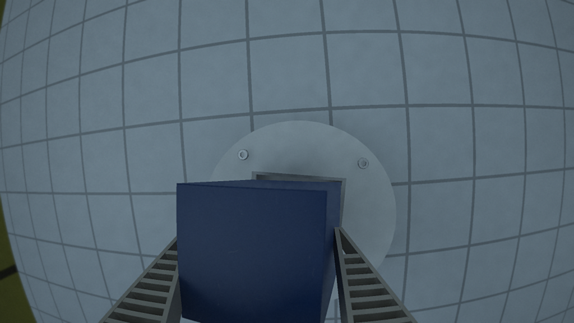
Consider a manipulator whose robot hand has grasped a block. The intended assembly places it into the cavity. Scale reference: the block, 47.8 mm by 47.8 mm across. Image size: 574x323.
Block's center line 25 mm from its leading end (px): (282, 235)
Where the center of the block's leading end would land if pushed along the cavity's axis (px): (295, 220)
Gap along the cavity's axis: 10.6 mm
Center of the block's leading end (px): (294, 225)
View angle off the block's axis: 16 degrees
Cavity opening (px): (295, 220)
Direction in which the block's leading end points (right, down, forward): [0.24, 0.04, 0.97]
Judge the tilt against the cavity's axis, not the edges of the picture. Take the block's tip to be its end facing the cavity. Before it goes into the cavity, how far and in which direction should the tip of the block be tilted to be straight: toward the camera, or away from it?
6° toward the camera
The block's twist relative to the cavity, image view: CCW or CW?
CCW
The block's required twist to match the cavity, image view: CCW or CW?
CW
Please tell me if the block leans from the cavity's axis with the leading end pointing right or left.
Right
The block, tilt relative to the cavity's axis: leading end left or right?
Right
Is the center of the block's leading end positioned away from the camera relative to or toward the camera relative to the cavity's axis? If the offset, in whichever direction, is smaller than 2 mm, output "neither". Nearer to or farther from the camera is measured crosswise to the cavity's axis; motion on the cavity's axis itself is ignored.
neither
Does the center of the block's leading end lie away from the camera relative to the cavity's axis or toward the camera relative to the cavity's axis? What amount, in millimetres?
0.2 mm toward
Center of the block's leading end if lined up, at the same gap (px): (294, 226)
